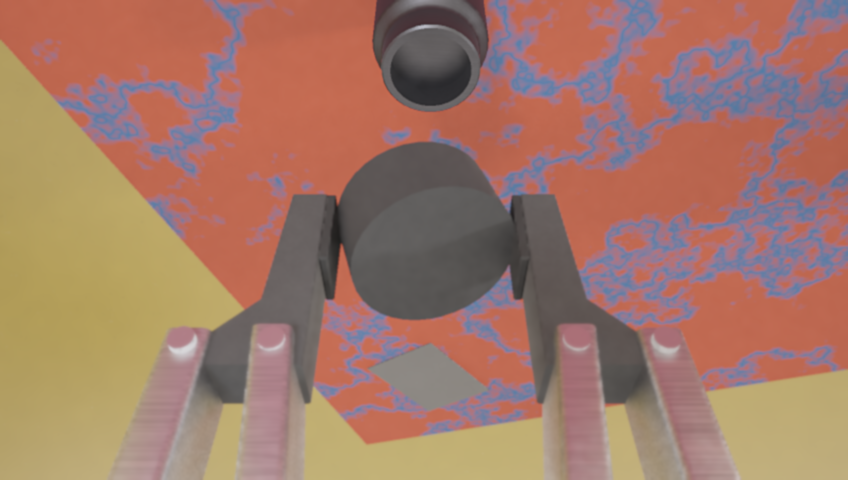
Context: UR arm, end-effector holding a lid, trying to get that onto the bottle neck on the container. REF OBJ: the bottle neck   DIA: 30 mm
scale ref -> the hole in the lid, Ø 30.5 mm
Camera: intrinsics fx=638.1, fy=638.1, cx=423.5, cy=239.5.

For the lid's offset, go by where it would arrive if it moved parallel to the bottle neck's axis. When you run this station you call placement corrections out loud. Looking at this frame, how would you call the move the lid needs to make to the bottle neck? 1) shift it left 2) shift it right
2
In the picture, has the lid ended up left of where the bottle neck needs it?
Yes
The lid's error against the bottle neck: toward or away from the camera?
Toward
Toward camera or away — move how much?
5.1 mm away from the camera.
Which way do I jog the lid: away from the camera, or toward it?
away
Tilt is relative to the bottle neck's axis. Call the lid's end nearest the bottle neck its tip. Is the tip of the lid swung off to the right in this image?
No.
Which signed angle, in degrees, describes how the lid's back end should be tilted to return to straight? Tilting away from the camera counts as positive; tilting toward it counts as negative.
+8°
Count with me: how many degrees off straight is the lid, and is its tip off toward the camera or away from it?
8 degrees, away from the camera.
